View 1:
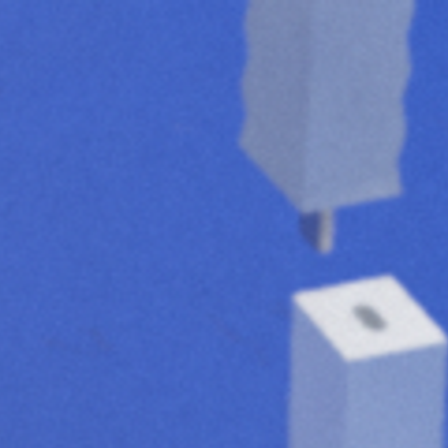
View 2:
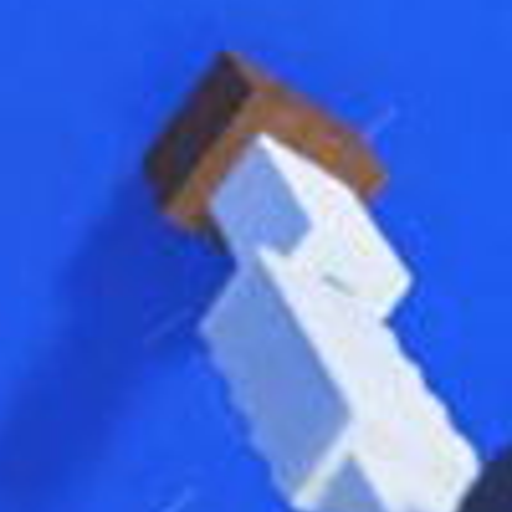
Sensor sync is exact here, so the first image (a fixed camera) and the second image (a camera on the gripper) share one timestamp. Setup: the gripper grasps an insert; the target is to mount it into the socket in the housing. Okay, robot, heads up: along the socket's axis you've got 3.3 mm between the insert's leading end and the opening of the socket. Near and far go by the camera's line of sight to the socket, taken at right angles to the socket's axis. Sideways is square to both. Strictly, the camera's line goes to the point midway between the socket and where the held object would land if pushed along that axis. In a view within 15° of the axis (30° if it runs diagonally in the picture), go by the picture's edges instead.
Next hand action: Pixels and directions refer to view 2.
Twist the insert 2° clockwise, as seen from its rear end. Move the insert 5 mm right and 7 mm farther from the camera. Then slide it straight in.
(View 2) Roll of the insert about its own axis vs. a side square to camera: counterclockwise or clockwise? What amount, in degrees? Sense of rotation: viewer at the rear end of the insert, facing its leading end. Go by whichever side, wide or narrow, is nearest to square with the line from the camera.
Unclear from this view: somewhere between 11° counterclockwise and 40° counterclockwise. I'd look again from closer, or from another side.
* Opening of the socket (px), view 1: (369, 317)
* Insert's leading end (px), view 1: (315, 239)
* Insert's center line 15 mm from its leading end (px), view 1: (324, 77)
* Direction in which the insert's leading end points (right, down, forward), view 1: [0.01, 0.77, 0.64]
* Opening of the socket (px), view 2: (335, 291)
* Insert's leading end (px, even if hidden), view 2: (263, 279)
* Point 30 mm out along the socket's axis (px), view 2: (446, 478)
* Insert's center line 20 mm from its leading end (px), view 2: (335, 400)
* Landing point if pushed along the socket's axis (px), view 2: (254, 262)
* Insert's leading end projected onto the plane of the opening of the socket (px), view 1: (313, 274)
